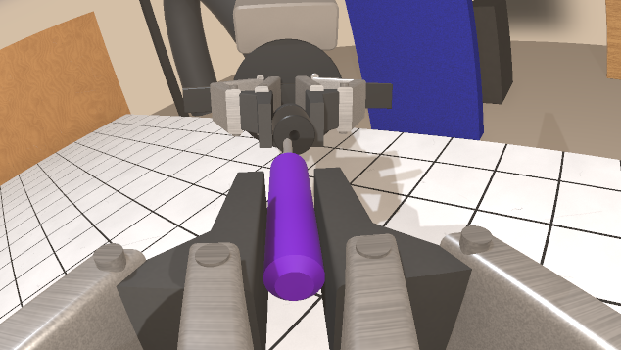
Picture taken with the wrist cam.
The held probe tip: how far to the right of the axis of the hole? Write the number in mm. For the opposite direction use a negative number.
-2.9
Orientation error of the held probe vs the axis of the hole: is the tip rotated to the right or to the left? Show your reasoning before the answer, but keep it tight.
Tip at [287, 138]
50 mm back along its center line: [290, 209]
If it were straight, that would be at [301, 203]
The difference has a component of 12.4 px to the left
At about 4.42 px/mm, that's 12.4 / 4.42 = 2.8 mm
Its tail end leans asin(2.8 / 50) = 3° that way, so its tip points to the right
Answer: right
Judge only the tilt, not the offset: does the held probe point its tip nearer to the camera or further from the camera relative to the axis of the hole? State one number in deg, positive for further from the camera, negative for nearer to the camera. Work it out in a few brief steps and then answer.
Tip at [287, 138]
50 mm back along its center line: [290, 209]
If it were straight, that would be at [301, 203]
The difference has a component of 3.7 px further from the camera
At about 3.91 px/mm, that's 3.7 / 3.91 = 0.9 mm
Its tail end leans asin(0.9 / 50) = 1° that way, so its tip points nearer to the camera
Answer: -1
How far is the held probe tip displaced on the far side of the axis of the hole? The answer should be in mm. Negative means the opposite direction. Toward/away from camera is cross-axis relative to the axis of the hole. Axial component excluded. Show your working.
Tip at [287, 138], hole at [294, 135]
Gap along the axis ≈ 15.6 mm
Pushed straight in, it lands at [284, 127]
Its miss has a component of 10.4 px nearer to the camera
Scale that way ≈ 2.43 px/mm
Offset = 10.4 / 2.43 = 4.3 mm
Answer: -4.3
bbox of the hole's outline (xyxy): [289, 130, 299, 140]
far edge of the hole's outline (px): [295, 140]
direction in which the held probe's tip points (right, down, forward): [-0.01, -0.39, 0.92]
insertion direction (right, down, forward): [-0.06, -0.36, 0.93]
